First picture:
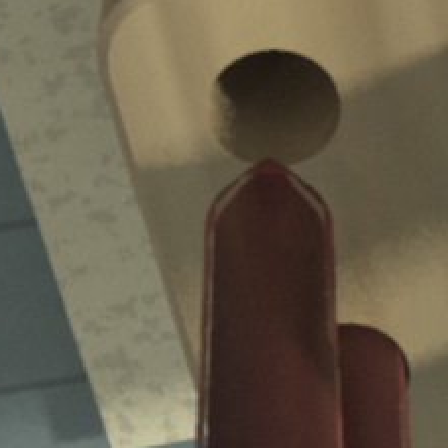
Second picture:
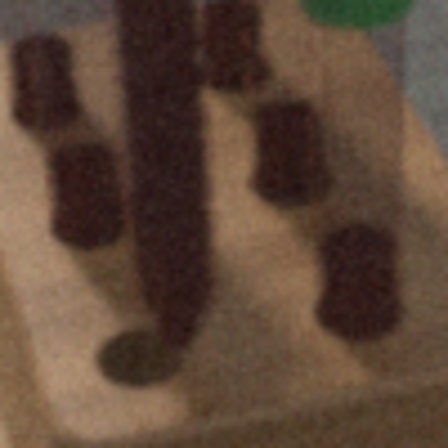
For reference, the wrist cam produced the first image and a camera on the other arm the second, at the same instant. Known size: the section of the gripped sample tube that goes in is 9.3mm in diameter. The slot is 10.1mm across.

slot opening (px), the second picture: (140, 357)
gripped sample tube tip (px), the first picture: (268, 170)
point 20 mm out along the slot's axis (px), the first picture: (274, 250)
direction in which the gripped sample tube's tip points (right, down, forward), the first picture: [0.00, -0.48, 0.88]
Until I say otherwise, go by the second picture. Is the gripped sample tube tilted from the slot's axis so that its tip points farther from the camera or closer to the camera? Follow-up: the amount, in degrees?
0 degrees
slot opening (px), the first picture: (274, 108)
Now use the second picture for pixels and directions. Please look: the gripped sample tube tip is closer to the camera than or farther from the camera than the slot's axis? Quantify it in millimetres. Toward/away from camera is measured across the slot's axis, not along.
closer, 0.6 mm
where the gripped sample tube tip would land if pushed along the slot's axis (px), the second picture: (182, 358)
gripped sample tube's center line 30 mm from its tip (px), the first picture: (268, 403)
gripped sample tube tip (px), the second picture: (181, 348)
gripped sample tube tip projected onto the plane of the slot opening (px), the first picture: (268, 161)
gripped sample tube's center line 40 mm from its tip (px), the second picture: (157, 41)
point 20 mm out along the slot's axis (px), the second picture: (127, 214)
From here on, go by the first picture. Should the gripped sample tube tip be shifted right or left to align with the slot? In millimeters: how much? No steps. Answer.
right, 0.4 mm
